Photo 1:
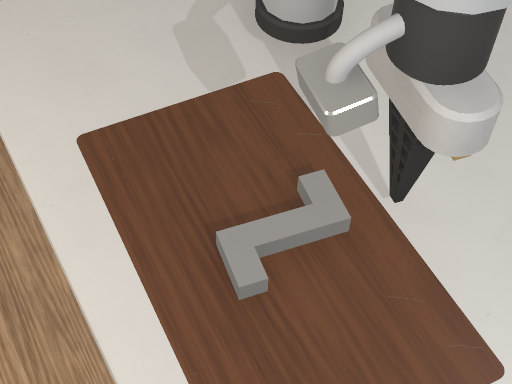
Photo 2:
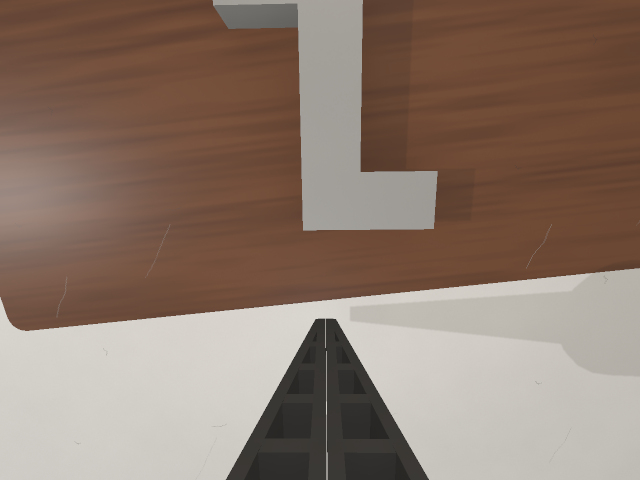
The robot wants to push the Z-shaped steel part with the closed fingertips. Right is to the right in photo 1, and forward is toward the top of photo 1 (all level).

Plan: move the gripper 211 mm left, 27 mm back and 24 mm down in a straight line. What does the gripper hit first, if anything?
The Z-shaped steel part
